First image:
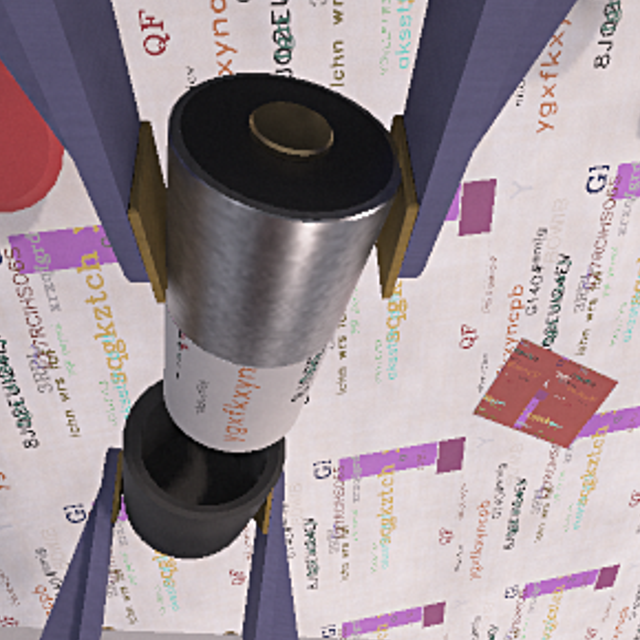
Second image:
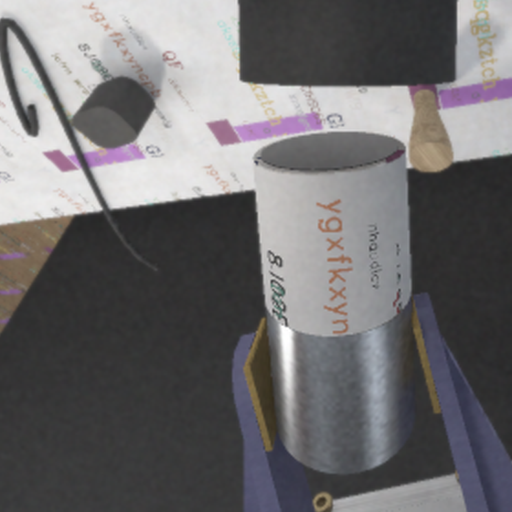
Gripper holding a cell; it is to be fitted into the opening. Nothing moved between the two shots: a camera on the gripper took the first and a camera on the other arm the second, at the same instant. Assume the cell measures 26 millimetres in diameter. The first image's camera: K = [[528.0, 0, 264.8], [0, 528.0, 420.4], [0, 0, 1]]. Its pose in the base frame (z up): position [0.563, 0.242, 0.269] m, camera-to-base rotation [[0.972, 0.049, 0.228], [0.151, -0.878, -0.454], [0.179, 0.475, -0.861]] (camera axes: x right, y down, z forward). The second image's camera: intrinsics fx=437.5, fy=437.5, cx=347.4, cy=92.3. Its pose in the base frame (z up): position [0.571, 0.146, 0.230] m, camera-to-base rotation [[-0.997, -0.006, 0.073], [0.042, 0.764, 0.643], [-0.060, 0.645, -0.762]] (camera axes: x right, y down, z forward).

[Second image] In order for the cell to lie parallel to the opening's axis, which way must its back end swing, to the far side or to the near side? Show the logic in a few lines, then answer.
Leading end at (329, 147)
50 mm back along its center line: (345, 406)
If it were straight, that would be at (330, 419)
The difference has a component of 11.7 px to the far side
At about 4.43 px/mm, that's 11.7 / 4.43 = 2.6 mm
Its back end leans asin(2.6 / 50) = 3° that way, so its leading end points to the near side
Final answer: near side
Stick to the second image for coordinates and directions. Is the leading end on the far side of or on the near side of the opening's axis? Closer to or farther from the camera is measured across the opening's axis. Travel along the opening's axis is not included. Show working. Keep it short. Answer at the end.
The second image: leading end at (329, 147), opening at (347, 79)
The first image: leading end at (233, 391), opening at (207, 440)
Let g be the gap along the axis, d the offset away from the second image's camera, and s the offset to the right in the second image
s ≈ -3.0 mm
In the second image it looks 11.8 mm out along the axis: 1.0 g - 0.06 d = 11.8
In the first image it looks 10.2 mm out along the axis: 0.43 g + 0.89 d - 0.17 s = 10.2
Solving: g = 12.1 mm, d = 5.0 mm
Final answer: far side
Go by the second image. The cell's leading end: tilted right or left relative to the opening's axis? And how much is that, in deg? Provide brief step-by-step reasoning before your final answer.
Leading end at (329, 147)
50 mm back along its center line: (345, 406)
If it were straight, that would be at (330, 419)
The difference has a component of 15.3 px right
At about 5.42 px/mm, that's 15.3 / 5.42 = 2.8 mm
Its back end leans asin(2.8 / 50) = 3° that way, so its leading end points left
Final answer: left, 3°
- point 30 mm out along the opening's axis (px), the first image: (232, 358)
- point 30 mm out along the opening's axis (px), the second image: (347, 262)
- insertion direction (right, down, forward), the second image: [0.00, -1.00, -0.09]
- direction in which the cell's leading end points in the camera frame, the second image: [-0.06, -0.99, -0.14]
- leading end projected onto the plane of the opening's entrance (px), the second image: (329, 77)
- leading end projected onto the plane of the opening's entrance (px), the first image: (223, 419)
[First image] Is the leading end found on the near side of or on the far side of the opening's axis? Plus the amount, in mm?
far side, 5.6 mm
